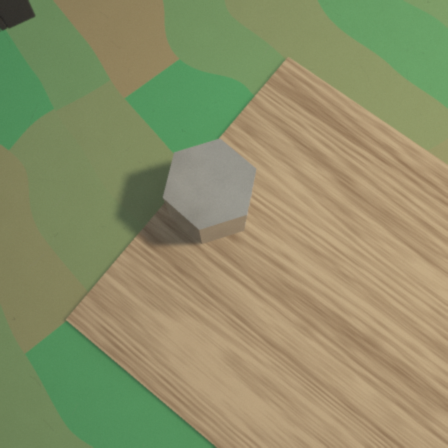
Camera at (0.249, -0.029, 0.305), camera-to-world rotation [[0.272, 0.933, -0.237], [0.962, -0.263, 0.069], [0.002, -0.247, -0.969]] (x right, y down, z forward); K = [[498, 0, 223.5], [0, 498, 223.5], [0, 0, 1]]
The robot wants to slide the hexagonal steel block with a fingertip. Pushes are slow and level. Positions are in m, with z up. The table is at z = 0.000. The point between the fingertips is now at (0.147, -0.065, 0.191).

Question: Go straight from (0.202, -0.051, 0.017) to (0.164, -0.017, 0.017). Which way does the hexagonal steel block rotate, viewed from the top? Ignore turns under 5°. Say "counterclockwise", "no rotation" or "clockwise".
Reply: no rotation
